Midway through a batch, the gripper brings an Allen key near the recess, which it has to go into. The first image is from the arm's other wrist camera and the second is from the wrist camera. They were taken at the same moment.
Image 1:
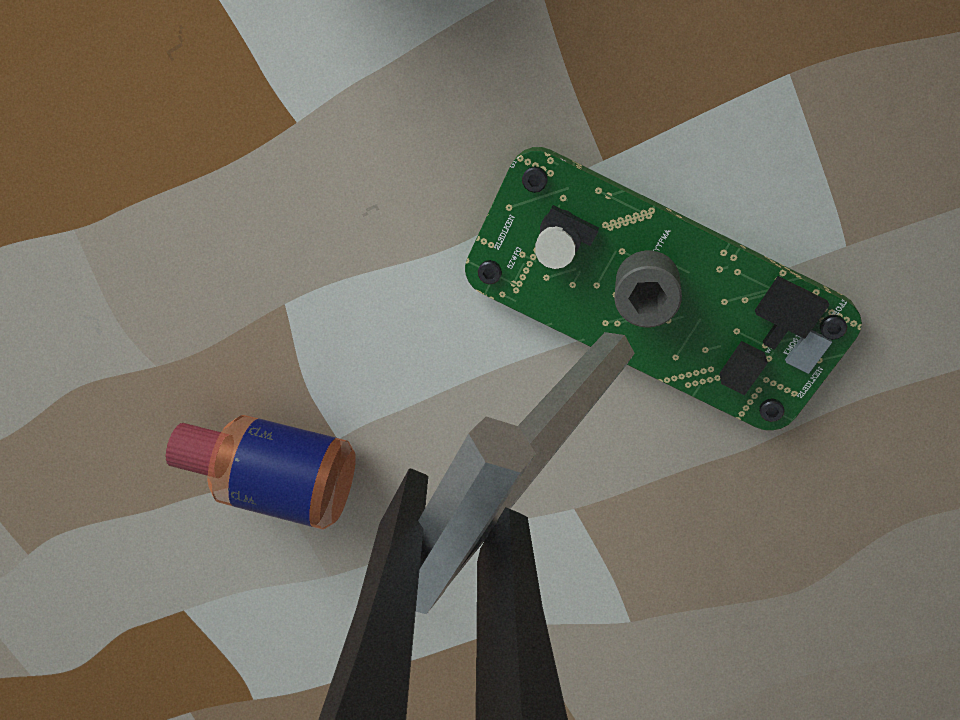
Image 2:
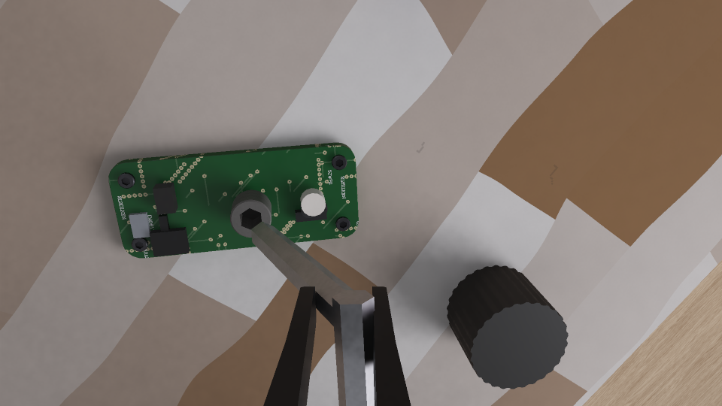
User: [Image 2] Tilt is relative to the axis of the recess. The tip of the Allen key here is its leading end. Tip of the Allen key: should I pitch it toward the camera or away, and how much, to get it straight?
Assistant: Toward, 11°
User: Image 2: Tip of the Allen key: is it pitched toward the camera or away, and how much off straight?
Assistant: Away, 11°
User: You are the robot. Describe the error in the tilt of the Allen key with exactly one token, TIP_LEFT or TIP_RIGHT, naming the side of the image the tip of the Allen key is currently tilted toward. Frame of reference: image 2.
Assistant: TIP_LEFT
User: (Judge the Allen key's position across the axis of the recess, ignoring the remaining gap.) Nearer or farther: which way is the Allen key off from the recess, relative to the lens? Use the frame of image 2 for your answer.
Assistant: Nearer
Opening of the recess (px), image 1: (647, 297)
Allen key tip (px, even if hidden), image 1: (615, 349)
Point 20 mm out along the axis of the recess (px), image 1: (648, 341)
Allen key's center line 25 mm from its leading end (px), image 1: (557, 416)
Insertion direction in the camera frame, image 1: [0.17, -0.43, 0.88]
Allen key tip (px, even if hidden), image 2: (262, 233)
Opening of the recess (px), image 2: (250, 219)
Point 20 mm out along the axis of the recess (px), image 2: (248, 246)
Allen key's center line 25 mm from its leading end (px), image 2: (289, 258)
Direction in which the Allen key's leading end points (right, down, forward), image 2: [-0.41, -0.17, 0.90]
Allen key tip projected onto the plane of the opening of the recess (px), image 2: (263, 206)
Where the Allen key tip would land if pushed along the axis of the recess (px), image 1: (618, 303)
